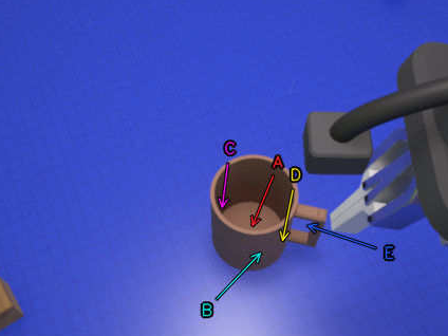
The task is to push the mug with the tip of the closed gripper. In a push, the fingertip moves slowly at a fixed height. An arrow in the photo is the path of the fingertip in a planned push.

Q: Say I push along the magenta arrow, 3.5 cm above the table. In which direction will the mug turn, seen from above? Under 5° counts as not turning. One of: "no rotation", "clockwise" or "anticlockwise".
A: anticlockwise

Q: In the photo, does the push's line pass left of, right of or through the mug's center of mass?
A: Left of it

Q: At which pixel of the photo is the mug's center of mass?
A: (257, 219)

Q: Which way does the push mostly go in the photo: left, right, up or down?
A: down

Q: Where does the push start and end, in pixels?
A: From (227, 163) to (222, 207)
